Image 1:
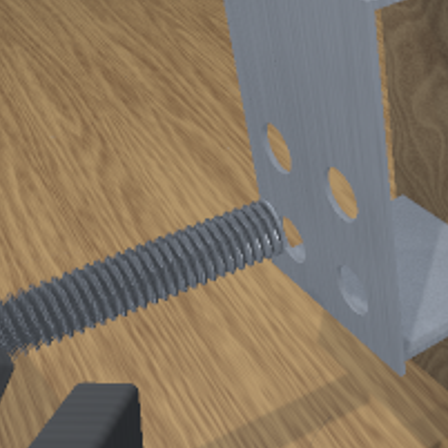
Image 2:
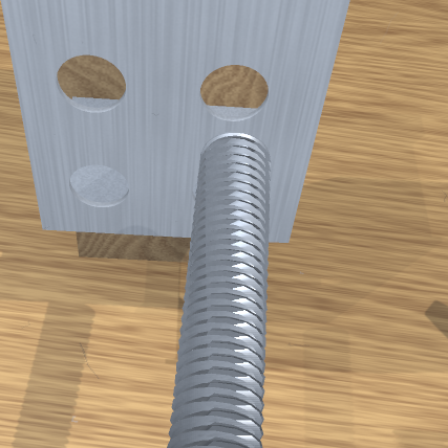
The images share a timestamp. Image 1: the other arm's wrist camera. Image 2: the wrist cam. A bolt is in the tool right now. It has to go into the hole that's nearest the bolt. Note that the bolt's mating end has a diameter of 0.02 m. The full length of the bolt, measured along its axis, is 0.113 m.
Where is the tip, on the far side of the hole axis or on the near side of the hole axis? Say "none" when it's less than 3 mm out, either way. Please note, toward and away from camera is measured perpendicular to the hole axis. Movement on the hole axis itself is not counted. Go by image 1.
none
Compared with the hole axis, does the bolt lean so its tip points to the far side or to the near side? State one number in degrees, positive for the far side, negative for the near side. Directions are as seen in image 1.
-2
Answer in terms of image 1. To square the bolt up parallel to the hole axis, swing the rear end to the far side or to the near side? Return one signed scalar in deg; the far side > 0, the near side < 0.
-2
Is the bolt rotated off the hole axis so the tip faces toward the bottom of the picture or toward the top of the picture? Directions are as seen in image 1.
Down
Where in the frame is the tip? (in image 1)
[273, 225]
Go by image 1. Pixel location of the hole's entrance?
[340, 194]
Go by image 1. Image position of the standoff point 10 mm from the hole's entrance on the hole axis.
[315, 205]
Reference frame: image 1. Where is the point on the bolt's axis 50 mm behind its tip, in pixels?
[128, 281]
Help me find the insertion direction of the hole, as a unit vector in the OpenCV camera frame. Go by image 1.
[0.80, -0.40, 0.45]
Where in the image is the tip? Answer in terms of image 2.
[235, 157]
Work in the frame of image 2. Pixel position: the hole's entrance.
[234, 94]
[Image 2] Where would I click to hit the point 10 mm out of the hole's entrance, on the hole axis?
[234, 116]
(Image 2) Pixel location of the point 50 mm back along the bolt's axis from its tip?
[225, 299]
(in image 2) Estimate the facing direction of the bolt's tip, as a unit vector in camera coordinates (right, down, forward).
[0.07, -0.81, 0.58]
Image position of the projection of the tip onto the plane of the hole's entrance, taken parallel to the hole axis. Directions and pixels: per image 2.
[234, 94]
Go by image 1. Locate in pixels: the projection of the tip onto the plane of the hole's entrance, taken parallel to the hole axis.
[340, 194]
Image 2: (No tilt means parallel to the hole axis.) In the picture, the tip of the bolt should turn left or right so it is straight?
left
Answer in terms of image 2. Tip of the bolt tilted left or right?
Right
